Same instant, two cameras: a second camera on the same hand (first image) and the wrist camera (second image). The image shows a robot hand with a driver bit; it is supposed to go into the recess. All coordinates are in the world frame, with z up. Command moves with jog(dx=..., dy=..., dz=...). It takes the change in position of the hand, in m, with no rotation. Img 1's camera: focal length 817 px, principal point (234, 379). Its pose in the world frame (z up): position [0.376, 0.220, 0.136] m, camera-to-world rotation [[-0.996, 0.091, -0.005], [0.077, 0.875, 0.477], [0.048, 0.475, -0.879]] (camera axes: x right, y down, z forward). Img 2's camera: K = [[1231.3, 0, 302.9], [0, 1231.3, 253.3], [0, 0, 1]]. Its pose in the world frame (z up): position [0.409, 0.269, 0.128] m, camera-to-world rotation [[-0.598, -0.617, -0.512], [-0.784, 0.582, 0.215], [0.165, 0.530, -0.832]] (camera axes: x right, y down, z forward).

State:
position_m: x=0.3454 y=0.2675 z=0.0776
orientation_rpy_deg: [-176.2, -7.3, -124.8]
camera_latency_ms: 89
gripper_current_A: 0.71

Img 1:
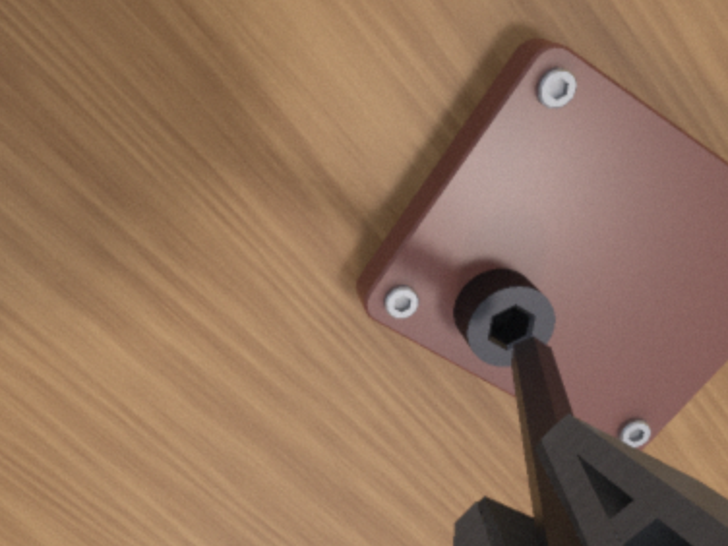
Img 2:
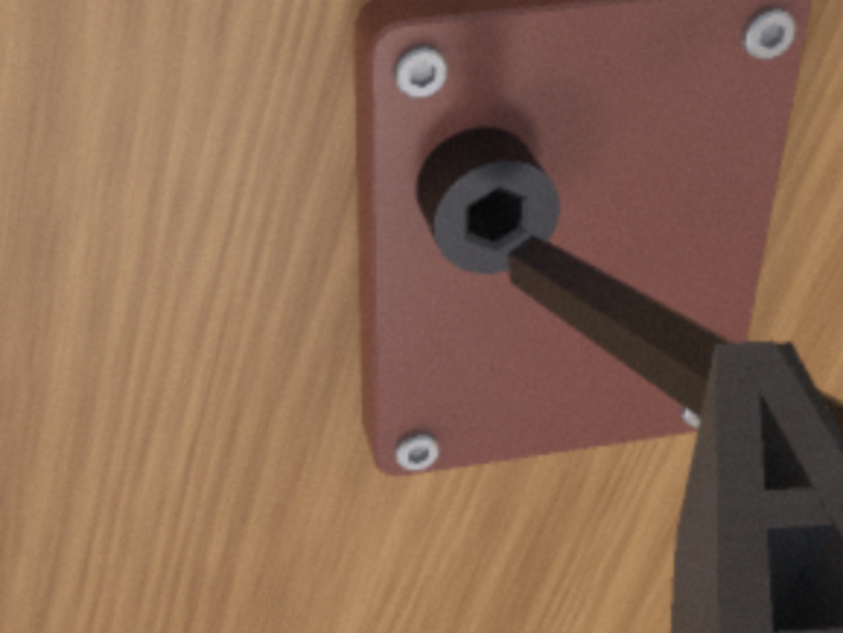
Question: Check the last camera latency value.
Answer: 89 ms
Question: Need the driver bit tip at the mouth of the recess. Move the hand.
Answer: jog(dx=-0.0013, dy=0.0010, dz=-0.0117)
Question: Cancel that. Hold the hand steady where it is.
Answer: jog(dx=0.0000, dy=0.0000, dz=0.0000)
